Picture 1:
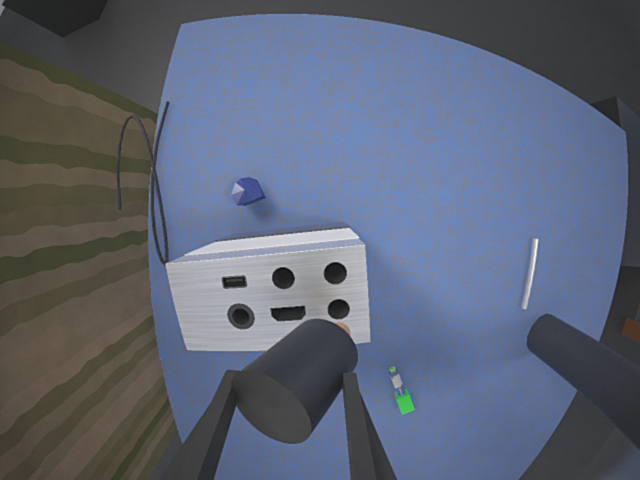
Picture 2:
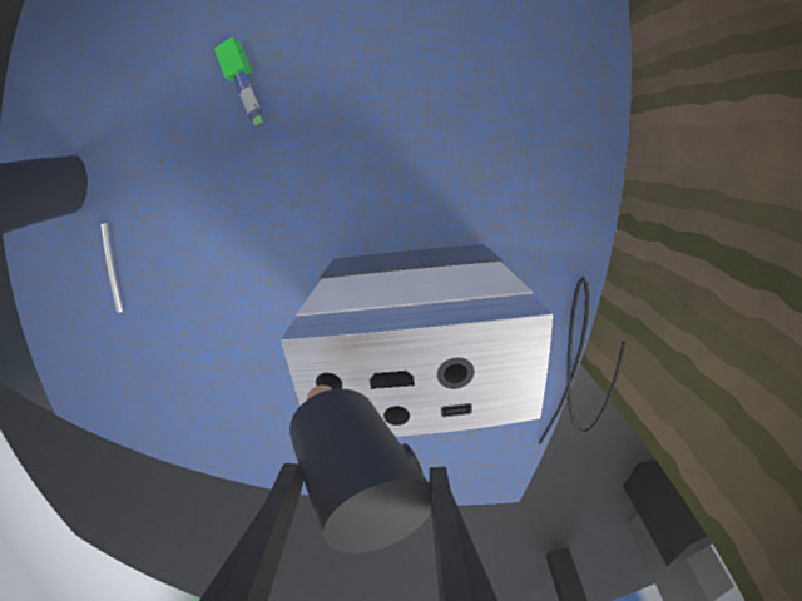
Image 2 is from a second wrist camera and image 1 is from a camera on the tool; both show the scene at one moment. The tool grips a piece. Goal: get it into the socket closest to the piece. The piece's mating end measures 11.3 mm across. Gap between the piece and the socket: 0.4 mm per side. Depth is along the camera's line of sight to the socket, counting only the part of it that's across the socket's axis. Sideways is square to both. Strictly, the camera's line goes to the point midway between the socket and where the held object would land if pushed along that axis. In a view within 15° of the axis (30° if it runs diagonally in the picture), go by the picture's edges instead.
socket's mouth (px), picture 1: (338, 309)
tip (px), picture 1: (340, 332)
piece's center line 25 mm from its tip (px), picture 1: (317, 358)
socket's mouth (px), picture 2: (329, 383)
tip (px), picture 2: (320, 397)
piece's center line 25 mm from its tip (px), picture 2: (339, 437)
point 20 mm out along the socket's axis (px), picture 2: (319, 413)
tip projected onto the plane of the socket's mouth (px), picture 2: (328, 374)
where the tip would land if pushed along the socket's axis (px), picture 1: (338, 318)
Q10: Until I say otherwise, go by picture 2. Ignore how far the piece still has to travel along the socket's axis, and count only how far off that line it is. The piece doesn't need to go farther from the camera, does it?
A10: Yes, it does.
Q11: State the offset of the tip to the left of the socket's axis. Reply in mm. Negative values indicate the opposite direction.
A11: 1.7
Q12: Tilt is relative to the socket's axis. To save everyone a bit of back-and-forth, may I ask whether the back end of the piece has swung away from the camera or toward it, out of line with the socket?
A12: Toward
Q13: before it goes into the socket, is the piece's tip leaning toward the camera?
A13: no
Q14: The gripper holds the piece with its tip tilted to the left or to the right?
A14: The tip is tilted to the left.
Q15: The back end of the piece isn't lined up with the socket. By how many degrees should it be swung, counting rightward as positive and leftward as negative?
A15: -23°
